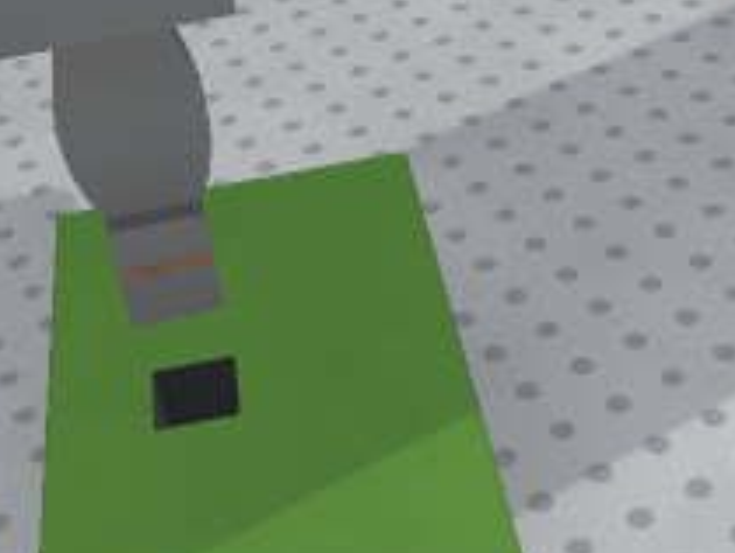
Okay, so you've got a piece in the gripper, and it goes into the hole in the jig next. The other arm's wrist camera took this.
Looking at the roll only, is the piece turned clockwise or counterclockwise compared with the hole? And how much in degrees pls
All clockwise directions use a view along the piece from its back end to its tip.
Counterclockwise, 4°
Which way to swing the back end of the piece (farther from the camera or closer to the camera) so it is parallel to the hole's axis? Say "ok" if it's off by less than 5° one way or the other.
Closer
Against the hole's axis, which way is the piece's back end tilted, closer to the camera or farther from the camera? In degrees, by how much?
Farther, 6°
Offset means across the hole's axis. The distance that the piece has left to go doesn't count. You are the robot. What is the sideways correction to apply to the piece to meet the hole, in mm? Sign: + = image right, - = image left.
-0.9 mm
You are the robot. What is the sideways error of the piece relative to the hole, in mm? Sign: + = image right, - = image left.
+0.9 mm
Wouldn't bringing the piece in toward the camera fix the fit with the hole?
No
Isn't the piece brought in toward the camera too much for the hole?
Yes
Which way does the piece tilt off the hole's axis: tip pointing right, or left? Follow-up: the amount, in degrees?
Left, 2°
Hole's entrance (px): (195, 392)
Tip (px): (175, 294)
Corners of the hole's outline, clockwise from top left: (151, 371), (234, 355), (240, 414), (153, 430)
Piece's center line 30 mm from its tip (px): (120, 66)
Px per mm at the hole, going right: 7.7
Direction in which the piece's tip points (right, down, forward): [0.12, 0.83, 0.54]
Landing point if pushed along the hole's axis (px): (209, 415)
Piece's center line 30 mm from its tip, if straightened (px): (115, 81)
